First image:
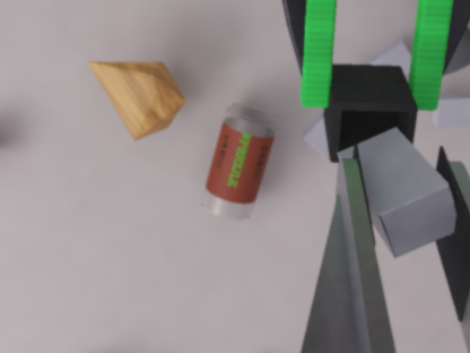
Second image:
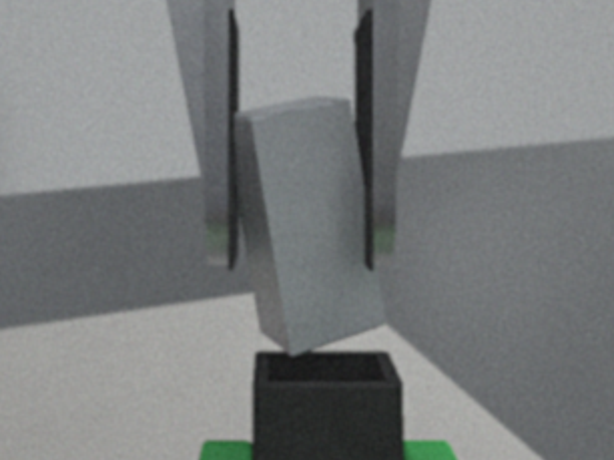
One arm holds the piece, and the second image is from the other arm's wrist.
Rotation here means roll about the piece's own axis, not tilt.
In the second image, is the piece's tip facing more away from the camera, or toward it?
Away
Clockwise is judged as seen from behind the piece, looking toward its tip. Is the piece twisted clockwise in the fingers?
No
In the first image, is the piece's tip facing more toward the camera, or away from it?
Away
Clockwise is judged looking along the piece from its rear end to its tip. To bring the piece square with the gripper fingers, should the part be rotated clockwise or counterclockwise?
Clockwise
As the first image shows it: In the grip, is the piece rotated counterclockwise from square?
Yes
